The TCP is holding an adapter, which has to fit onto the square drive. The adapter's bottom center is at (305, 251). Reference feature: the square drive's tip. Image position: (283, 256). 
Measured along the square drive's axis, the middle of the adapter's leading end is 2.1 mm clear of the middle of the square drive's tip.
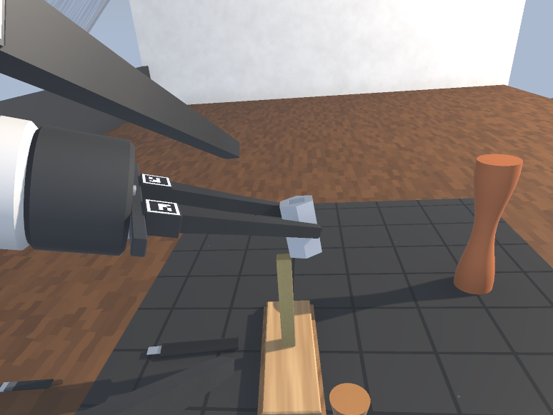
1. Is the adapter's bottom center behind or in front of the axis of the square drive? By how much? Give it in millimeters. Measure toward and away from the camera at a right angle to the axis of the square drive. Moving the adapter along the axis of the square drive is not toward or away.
behind, 1.7 mm

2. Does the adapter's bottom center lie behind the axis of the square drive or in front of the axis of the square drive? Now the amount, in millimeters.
behind, 1.7 mm

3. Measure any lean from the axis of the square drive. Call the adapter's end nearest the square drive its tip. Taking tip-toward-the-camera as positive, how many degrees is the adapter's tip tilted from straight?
6 degrees

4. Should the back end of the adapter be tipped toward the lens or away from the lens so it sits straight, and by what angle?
Toward the lens, 6°

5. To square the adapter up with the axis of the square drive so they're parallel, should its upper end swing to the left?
no

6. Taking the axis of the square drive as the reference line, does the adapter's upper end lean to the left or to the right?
left

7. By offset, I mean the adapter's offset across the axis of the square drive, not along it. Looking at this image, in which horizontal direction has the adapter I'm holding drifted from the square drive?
To the right.
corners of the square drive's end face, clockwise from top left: (277, 253), (289, 253), (290, 259), (277, 260)
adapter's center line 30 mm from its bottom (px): (297, 206)
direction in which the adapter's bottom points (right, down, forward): [0.22, 0.90, 0.37]
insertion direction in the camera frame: [0.07, 0.87, 0.48]
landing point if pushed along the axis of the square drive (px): (306, 254)
